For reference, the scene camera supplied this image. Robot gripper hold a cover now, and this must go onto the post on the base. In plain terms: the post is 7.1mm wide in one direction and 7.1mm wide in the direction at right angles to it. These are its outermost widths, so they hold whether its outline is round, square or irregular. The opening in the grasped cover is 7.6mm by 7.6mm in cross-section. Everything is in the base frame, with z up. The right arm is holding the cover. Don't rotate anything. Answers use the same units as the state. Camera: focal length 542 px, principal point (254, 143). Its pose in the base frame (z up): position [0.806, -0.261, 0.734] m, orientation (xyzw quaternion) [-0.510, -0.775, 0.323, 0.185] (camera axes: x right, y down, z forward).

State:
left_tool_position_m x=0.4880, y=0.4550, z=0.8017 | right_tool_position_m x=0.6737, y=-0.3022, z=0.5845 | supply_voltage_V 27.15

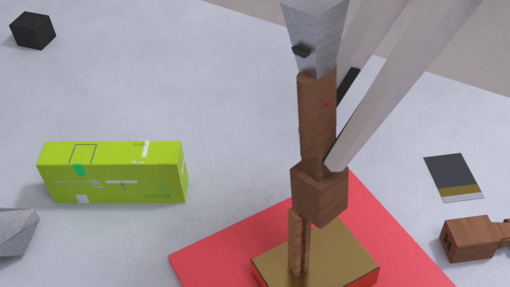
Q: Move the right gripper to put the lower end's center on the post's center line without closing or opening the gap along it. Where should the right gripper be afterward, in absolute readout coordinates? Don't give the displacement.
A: x=0.6773, y=-0.3095, z=0.5845
